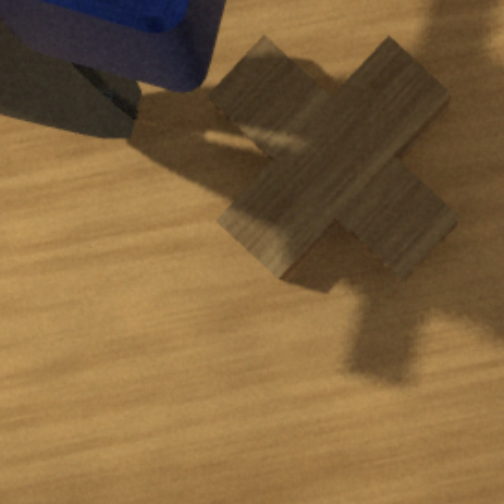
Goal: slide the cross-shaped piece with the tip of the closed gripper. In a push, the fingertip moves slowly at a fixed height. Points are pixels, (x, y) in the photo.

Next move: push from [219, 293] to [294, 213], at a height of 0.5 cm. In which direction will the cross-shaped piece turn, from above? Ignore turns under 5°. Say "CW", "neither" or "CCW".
neither
